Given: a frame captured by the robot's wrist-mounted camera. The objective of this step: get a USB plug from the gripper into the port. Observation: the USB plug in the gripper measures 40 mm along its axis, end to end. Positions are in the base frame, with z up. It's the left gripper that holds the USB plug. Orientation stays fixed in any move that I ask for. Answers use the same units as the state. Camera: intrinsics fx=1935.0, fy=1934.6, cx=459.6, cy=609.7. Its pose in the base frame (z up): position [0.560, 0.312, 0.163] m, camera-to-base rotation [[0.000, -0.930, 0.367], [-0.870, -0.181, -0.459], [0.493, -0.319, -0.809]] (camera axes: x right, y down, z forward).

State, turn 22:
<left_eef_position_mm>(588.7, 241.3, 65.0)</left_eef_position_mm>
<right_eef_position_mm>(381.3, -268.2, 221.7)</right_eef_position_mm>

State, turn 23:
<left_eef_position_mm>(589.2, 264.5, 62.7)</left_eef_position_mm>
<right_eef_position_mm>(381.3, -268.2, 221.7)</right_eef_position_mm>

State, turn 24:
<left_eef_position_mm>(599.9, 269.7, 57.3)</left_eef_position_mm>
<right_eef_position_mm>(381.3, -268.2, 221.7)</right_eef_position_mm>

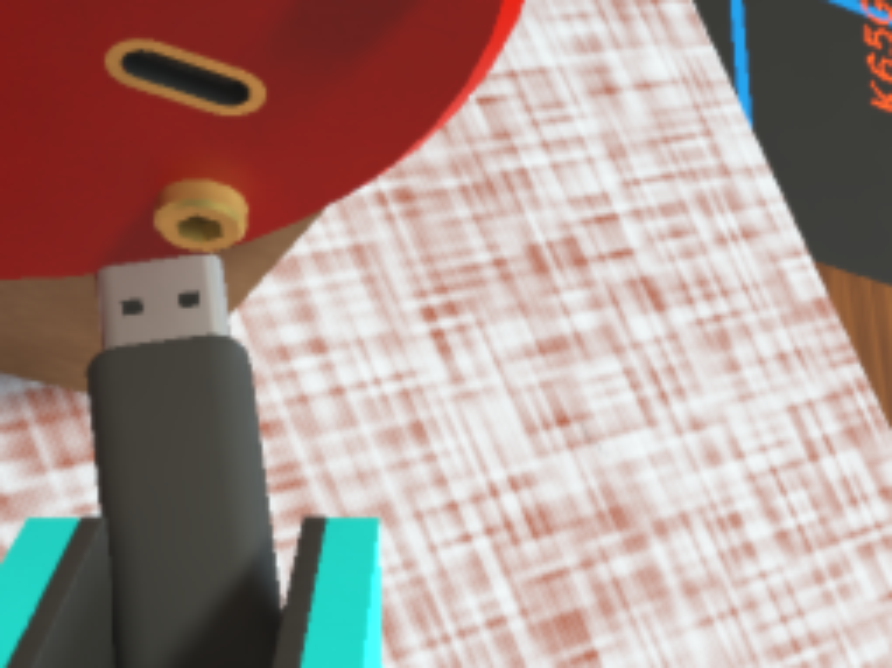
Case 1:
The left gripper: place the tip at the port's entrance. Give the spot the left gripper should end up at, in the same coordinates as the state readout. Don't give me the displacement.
(612.8, 269.7, 60.3)
